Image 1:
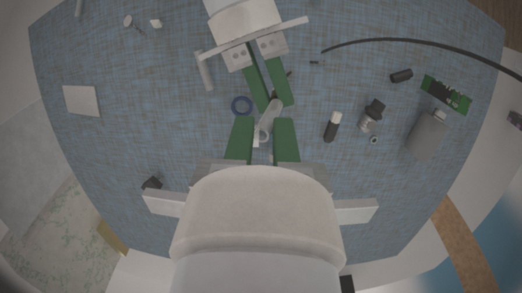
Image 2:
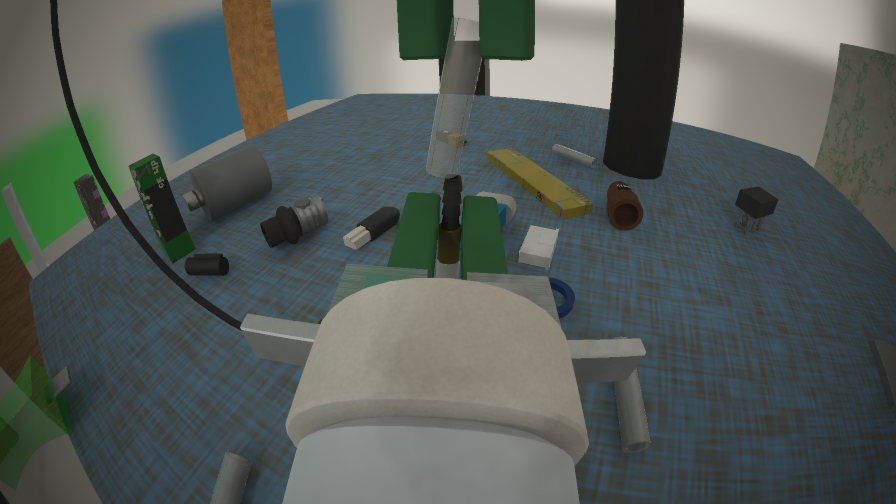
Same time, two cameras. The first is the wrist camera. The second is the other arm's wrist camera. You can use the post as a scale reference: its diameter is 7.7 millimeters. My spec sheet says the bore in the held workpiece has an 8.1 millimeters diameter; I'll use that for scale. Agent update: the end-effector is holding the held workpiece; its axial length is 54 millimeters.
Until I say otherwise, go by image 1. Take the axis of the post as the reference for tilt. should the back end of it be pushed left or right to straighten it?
right

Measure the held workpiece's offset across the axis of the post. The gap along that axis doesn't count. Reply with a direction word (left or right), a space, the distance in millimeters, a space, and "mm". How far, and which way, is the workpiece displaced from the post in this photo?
right 2 mm

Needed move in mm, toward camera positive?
-5 mm

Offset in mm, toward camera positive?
5 mm

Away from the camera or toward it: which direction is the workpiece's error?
Toward the camera.
